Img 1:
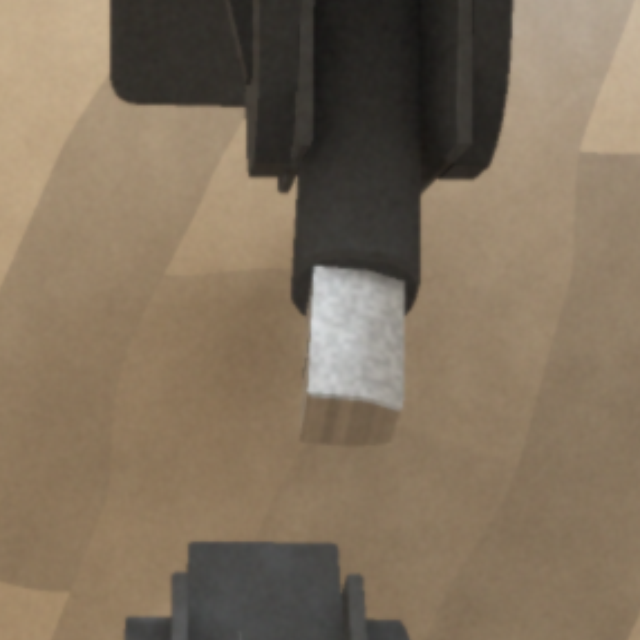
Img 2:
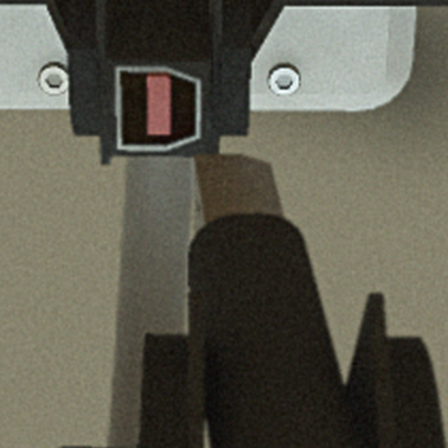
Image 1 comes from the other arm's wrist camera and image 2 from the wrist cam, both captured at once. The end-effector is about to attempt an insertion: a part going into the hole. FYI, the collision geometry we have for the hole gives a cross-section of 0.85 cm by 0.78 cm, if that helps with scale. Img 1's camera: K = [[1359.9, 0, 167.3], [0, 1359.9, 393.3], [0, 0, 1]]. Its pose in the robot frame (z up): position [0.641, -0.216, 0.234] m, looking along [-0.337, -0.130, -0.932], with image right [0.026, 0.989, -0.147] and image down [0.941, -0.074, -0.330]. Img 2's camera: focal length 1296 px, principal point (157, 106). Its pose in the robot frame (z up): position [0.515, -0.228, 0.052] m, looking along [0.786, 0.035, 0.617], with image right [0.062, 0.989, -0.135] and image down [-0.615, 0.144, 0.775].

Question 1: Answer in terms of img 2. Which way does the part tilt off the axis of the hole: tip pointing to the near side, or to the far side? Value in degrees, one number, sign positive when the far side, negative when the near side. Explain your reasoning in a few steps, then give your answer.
Tip at (231, 188)
30 mm back along its center line: (273, 400)
If it were straight, that would be at (241, 374)
The difference has a component of 26.9 px to the far side
At about 11.11 px/mm, that's 26.9 / 11.11 = 2.4 mm
Its rear end leans asin(2.4 / 30) = 5° that way, so its tip points to the near side
Answer: -5
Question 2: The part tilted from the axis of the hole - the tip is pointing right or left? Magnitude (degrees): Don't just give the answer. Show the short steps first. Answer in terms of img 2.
Tip at (231, 188)
30 mm back along its center line: (273, 400)
If it were straight, that would be at (241, 374)
The difference has a component of 32.6 px right
At about 13.44 px/mm, that's 32.6 / 13.44 = 2.4 mm
Its rear end leans asin(2.4 / 30) = 5° that way, so its tip points left
Answer: 5° left
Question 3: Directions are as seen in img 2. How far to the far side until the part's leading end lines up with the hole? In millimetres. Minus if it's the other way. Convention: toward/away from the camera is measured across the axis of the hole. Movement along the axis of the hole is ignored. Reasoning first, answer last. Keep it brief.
Img 2: tip at (231, 188), hole at (158, 109)
Img 1: tip at (350, 424), hole at (258, 575)
Let g be the gap along the axis, d the offset away from img 2's camera, and s the offset to the right in img 2
s ≈ 7.2 mm
In img 2 it looks 7.1 mm out along the axis: 0.41 g + 0.91 d - 0.06 s = 7.1
In img 1 it looks 11.4 mm out along the axis: 0.9 g + 0.44 d - 0.03 s = 11.4
Solving: g = 11.4 mm, d = 3.2 mm
Answer: -3.2
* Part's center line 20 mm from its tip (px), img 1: (356, 216)
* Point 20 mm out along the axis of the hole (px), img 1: (251, 356)
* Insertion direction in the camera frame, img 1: [-0.01, 0.83, -0.56]
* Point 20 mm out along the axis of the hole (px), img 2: (152, 200)
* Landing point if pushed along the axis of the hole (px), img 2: (228, 137)
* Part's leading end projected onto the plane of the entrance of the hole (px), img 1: (360, 556)
